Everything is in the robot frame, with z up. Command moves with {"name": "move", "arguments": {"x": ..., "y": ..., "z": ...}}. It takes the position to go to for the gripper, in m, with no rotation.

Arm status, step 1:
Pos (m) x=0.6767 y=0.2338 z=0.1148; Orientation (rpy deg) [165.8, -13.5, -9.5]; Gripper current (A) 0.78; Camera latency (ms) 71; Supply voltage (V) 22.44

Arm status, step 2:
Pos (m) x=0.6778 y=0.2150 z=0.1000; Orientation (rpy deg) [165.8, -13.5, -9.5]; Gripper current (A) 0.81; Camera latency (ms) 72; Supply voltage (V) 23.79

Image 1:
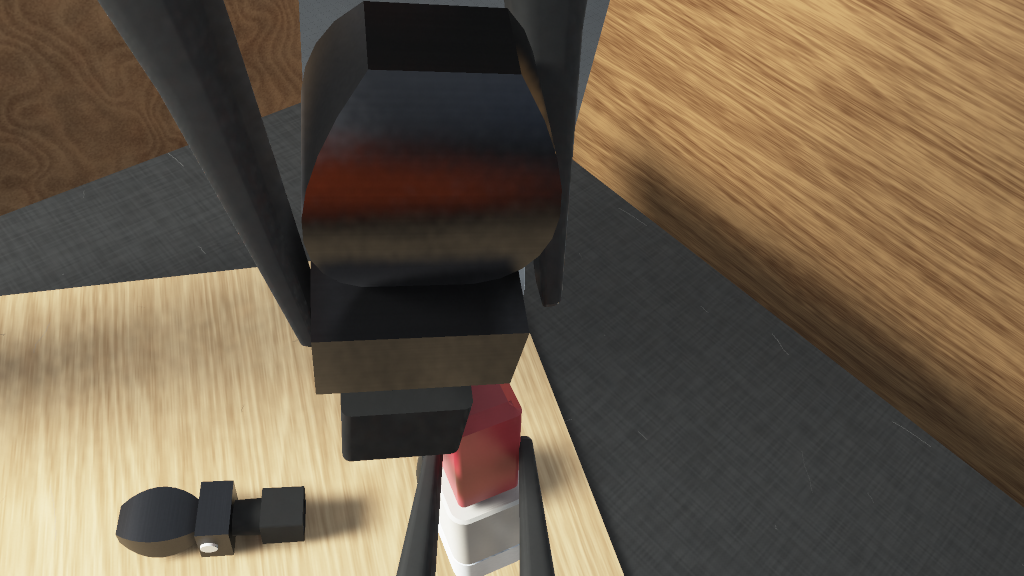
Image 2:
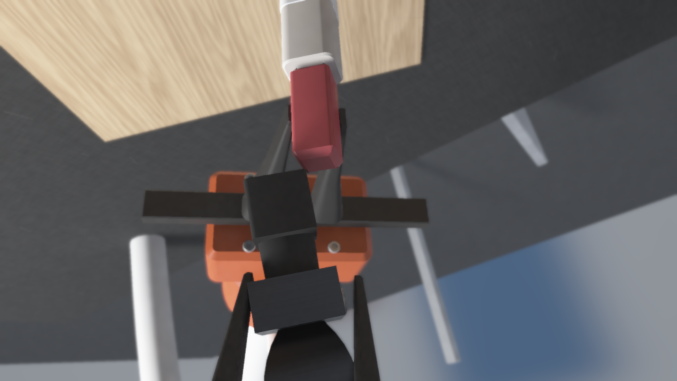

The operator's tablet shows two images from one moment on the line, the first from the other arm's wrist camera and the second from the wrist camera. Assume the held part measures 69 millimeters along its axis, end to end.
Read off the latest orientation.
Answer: [165.8, -13.5, -9.5]
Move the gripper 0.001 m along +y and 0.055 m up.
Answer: {"name": "move", "arguments": {"x": 0.6778, "y": 0.2160, "z": 0.1550}}
